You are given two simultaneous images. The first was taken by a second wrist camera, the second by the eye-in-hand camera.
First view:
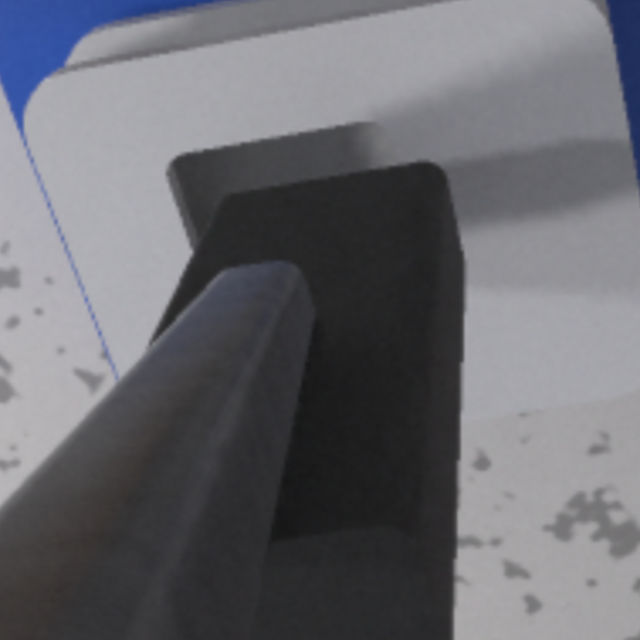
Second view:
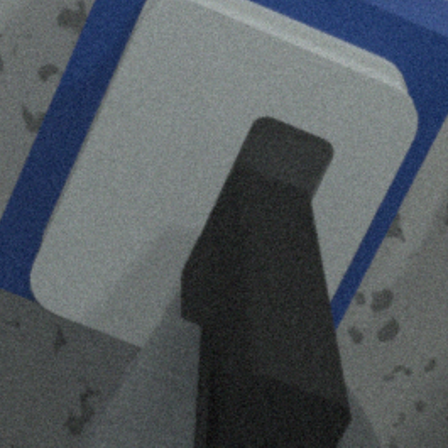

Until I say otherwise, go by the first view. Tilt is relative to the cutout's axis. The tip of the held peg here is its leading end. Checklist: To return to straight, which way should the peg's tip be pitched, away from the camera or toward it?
The tip should be pitched 3.8° toward the camera.

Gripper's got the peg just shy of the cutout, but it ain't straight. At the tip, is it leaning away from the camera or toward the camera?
Away

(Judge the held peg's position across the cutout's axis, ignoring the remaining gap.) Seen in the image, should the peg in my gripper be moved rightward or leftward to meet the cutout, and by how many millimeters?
Leftward, 6 mm

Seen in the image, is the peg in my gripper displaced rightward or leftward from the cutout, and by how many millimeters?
Rightward, 6 mm
